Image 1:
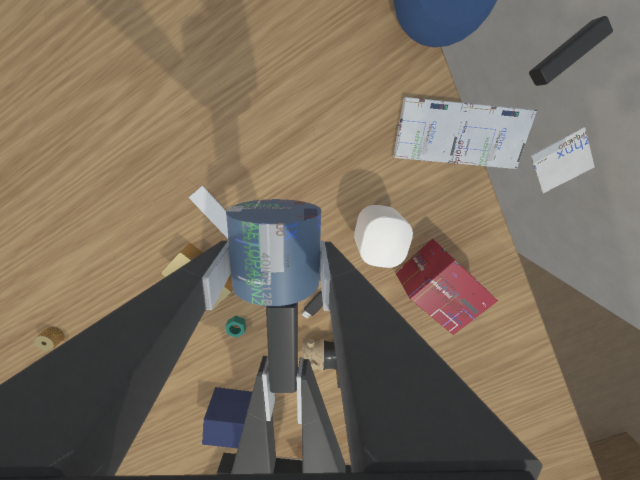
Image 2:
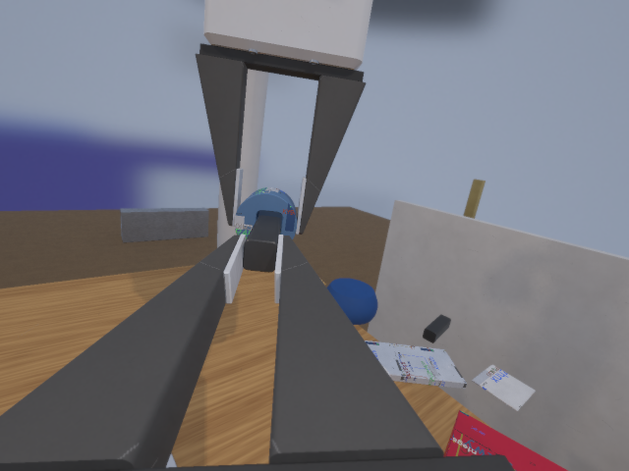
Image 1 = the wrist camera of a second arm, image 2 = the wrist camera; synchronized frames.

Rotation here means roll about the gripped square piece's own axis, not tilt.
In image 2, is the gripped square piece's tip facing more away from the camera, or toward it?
away

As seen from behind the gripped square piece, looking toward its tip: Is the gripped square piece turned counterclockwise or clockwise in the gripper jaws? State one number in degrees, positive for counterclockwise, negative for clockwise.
-6

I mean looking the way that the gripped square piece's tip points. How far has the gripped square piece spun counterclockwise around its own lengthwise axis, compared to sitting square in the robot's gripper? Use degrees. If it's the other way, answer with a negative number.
-6
